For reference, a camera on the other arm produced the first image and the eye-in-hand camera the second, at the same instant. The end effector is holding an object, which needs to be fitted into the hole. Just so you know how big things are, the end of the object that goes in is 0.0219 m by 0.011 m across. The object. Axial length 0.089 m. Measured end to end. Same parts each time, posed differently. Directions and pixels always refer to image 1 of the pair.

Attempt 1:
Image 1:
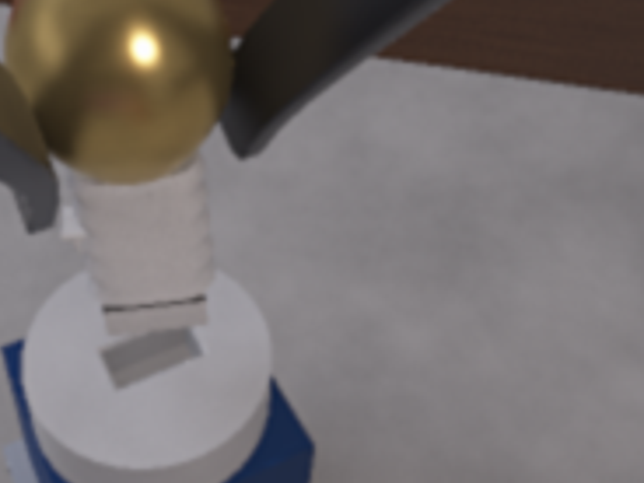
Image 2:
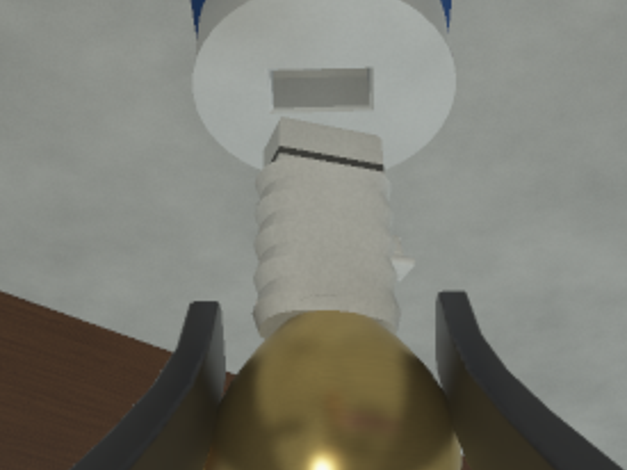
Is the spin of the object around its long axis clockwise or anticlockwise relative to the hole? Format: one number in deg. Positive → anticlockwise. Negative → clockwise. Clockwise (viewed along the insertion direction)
-20.8
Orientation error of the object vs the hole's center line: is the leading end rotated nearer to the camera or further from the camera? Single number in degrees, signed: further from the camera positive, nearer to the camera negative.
-9.2
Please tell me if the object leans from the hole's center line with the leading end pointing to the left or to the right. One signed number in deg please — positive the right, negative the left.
+3.3
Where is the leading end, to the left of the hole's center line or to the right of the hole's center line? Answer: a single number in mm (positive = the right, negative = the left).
+1.8
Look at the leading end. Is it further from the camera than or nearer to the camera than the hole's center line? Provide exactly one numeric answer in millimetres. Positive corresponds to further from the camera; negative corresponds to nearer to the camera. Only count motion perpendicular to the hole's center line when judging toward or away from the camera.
-4.9
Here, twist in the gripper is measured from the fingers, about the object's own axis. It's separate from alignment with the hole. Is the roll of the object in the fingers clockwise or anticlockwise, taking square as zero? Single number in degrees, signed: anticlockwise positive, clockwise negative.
-20.7
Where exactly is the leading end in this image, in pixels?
(157, 313)
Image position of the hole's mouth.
(152, 350)
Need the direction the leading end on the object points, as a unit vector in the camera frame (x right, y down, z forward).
[0.08, 0.84, 0.54]

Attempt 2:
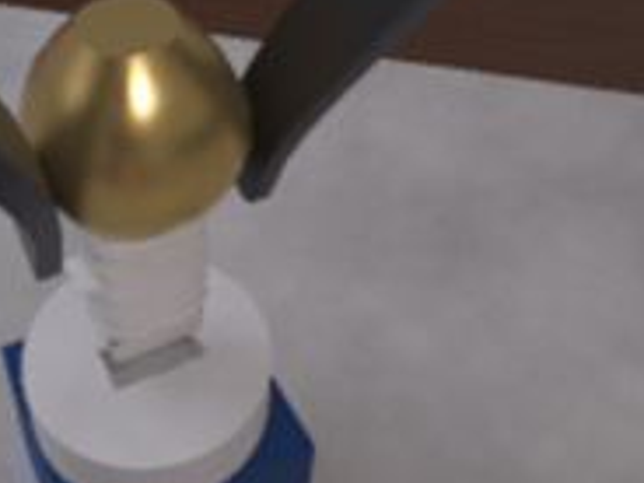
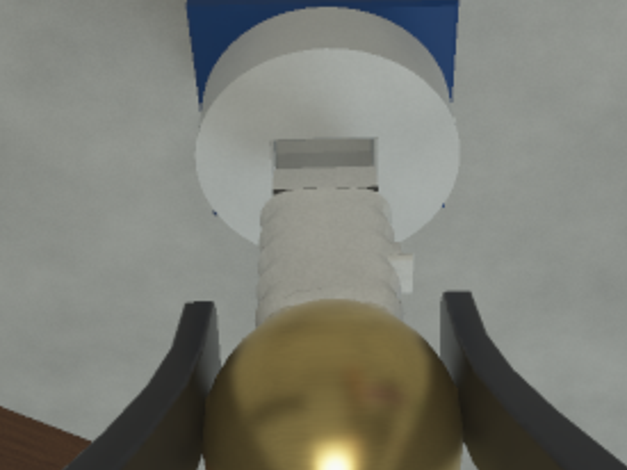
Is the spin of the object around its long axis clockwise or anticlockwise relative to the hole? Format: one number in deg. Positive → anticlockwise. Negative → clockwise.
0.0
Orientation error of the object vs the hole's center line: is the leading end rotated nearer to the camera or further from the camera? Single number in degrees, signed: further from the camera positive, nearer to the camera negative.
0.0
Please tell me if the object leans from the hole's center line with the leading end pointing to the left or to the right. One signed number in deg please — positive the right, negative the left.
0.0
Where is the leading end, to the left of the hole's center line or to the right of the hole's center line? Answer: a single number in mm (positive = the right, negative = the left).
0.0
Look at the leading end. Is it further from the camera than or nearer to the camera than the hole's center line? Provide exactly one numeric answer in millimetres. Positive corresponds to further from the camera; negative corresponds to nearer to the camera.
0.0
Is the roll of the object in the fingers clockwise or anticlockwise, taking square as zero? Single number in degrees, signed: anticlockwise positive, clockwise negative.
0.0
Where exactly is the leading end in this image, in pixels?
(150, 329)
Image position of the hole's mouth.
(152, 350)
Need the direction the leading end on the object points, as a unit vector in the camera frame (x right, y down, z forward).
[0.01, 0.74, 0.67]

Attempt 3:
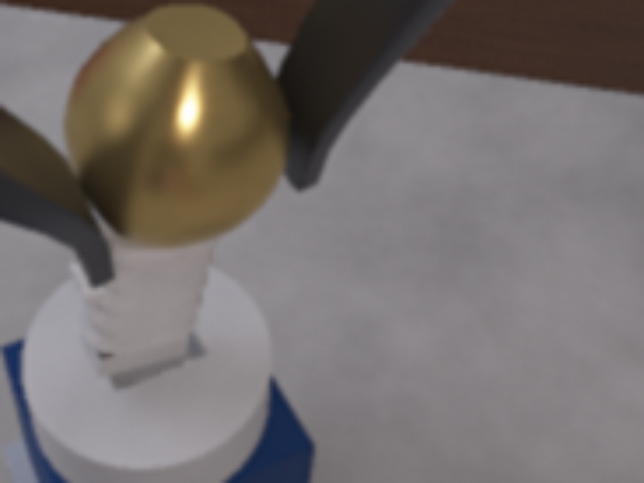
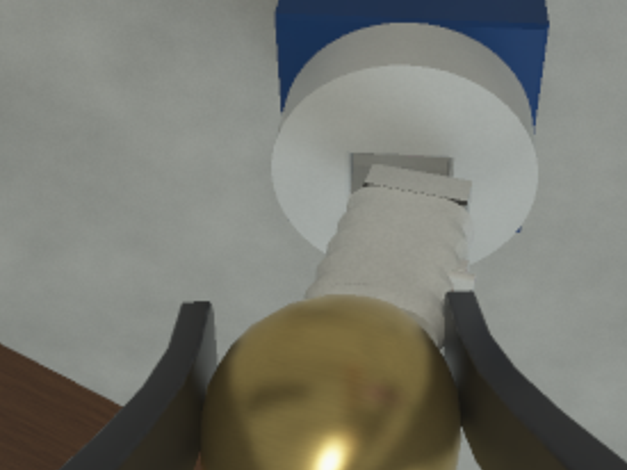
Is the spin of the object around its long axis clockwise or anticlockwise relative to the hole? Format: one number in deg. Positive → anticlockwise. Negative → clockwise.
-0.8
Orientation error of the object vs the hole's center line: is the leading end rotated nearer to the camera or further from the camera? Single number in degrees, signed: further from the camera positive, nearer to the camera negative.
-3.4
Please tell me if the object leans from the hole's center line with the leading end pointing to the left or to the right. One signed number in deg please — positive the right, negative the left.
-10.7
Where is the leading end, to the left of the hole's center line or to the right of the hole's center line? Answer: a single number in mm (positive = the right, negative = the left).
-4.5
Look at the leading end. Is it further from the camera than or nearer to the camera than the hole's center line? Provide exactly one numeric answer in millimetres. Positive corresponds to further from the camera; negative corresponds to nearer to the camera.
-2.9
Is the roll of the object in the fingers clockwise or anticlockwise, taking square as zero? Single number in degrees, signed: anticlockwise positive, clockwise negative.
-0.9
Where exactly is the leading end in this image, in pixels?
(132, 349)
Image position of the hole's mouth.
(152, 350)
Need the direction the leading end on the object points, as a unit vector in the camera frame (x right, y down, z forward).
[-0.17, 0.78, 0.60]

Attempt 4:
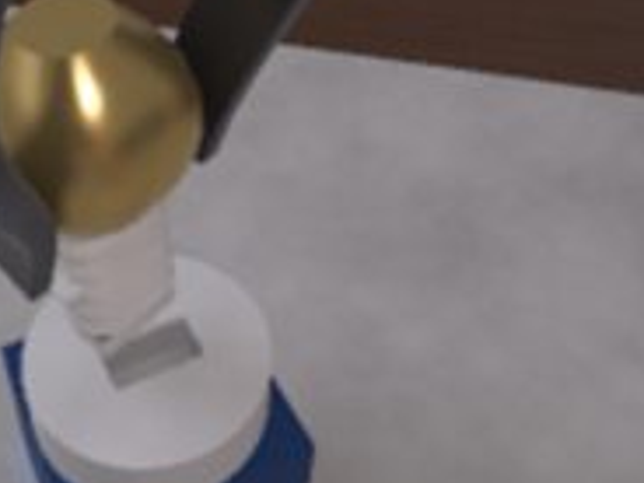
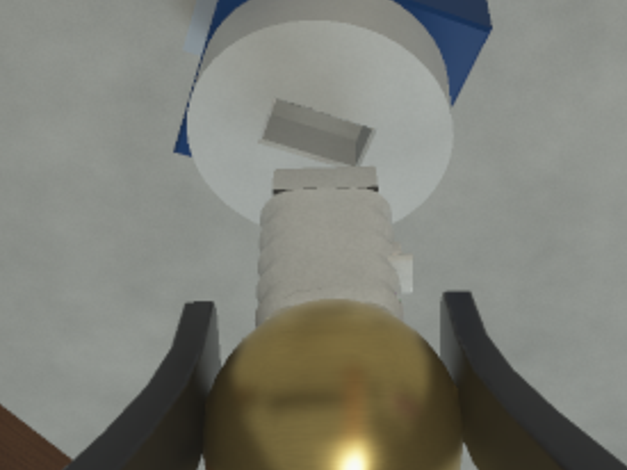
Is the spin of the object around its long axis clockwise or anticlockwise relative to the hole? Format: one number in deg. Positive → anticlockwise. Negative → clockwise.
+20.1
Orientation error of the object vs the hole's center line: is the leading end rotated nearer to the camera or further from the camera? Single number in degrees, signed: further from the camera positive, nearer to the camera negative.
+2.3
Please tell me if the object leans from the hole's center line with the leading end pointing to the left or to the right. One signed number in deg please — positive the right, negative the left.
+3.5
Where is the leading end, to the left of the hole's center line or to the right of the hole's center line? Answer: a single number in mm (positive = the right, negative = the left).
-5.3
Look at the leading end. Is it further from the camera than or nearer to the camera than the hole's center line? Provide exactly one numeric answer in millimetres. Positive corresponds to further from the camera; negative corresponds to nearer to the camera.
+2.9
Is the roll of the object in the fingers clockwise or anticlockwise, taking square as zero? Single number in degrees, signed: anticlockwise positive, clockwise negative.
0.0
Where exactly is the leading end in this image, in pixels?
(126, 315)
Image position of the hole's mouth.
(152, 350)
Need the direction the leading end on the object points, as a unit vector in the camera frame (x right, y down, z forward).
[0.06, 0.71, 0.70]

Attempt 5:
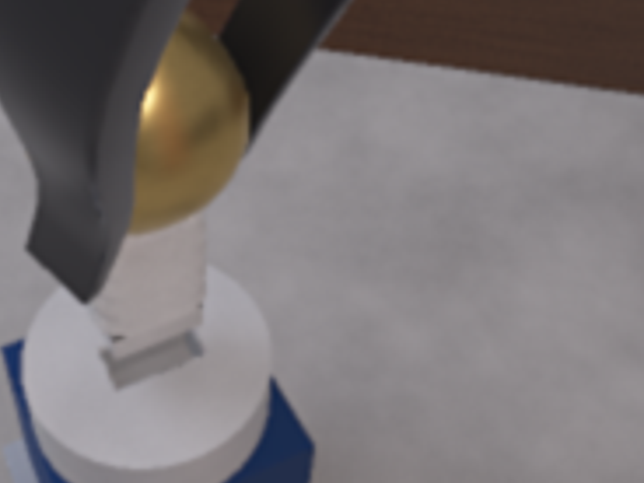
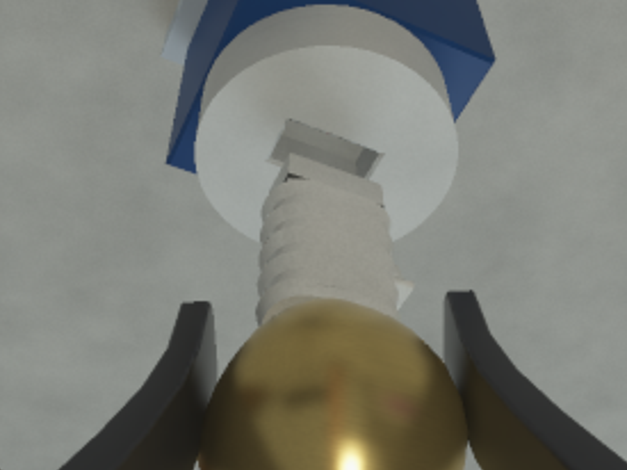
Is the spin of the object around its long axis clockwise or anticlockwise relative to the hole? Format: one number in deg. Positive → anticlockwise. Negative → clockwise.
0.0
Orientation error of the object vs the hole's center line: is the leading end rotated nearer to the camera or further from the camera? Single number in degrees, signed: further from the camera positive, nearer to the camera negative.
-0.3
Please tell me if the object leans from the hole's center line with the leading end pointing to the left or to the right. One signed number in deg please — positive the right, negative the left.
+0.1
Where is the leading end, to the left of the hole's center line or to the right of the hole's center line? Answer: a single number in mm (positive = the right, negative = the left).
0.0
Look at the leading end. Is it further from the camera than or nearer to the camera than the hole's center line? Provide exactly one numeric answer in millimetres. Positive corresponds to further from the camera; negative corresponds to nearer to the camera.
+0.1
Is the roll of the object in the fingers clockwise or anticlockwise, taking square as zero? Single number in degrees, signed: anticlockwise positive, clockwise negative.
-26.2
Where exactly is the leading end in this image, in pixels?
(149, 325)
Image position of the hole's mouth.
(152, 350)
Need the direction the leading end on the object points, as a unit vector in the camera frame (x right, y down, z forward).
[0.01, 0.75, 0.66]

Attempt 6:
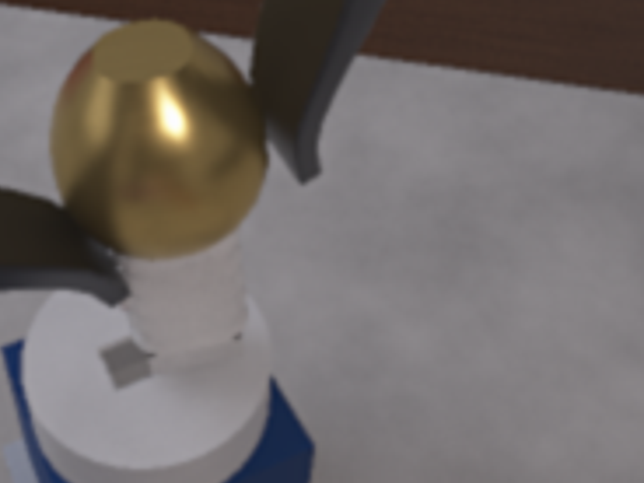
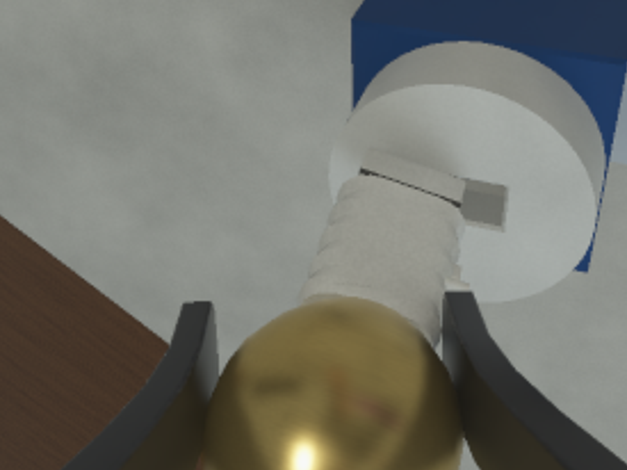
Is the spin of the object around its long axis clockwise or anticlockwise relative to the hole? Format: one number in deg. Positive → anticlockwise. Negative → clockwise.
-15.5
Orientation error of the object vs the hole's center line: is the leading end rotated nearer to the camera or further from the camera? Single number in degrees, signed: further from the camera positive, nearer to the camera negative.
-1.6
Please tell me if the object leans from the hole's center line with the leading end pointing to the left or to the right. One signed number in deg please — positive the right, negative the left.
+5.2
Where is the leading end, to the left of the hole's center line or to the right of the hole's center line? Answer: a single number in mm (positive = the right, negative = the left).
+10.2
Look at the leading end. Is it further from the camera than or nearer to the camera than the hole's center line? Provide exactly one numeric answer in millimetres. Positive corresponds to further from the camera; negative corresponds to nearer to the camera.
-1.1
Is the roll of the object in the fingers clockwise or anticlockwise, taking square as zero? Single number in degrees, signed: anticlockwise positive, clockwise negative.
-13.8
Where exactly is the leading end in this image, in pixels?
(194, 347)
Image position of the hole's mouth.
(152, 350)
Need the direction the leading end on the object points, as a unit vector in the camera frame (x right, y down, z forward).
[0.10, 0.76, 0.65]
